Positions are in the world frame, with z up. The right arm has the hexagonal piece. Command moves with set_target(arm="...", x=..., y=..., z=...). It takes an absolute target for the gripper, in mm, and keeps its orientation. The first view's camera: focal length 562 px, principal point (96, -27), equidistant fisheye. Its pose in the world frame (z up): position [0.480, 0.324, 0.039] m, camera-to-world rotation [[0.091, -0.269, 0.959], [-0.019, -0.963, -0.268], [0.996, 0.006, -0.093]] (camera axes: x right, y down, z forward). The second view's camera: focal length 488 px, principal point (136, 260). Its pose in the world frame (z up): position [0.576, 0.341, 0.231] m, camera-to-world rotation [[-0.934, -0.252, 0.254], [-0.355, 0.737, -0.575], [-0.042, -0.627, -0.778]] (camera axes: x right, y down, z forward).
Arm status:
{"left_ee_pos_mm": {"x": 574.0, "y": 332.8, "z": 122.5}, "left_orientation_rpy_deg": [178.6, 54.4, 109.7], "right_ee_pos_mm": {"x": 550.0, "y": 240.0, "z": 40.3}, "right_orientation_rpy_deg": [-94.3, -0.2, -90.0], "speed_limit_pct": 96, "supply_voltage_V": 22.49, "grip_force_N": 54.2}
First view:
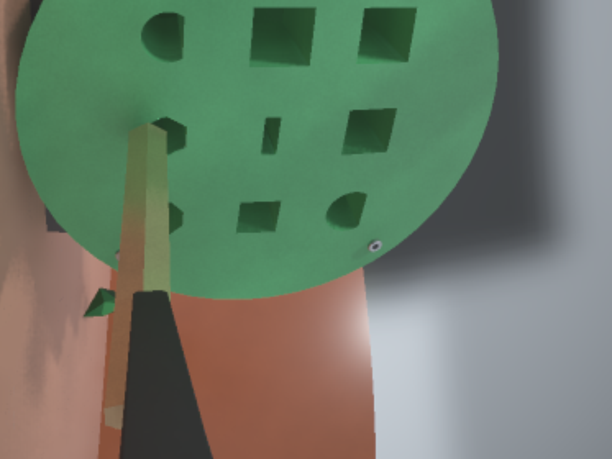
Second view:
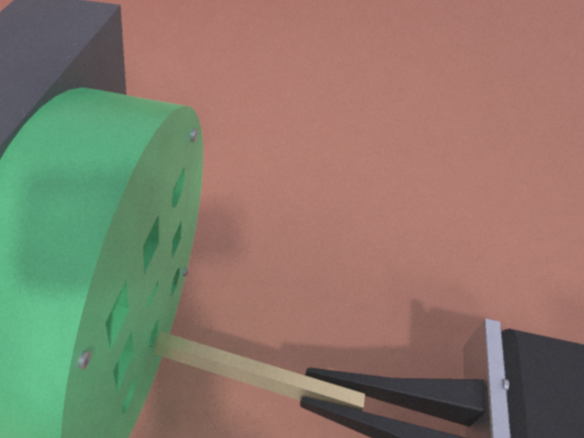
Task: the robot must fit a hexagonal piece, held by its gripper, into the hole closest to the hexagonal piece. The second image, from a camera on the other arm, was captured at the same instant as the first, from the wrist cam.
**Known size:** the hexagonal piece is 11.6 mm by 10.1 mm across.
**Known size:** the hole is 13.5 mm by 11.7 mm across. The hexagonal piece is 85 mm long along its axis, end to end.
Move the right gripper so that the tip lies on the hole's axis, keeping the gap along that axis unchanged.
set_target(arm="right", x=550.0, y=239.3, z=45.1)

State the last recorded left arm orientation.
[178.6, 54.4, 109.7]
